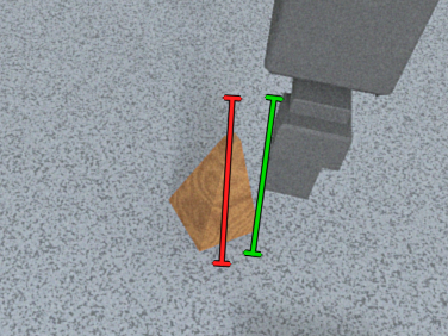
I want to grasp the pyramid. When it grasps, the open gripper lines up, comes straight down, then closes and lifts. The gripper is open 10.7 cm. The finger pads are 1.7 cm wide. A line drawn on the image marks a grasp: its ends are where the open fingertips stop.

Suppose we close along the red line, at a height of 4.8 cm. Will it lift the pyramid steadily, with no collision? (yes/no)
yes
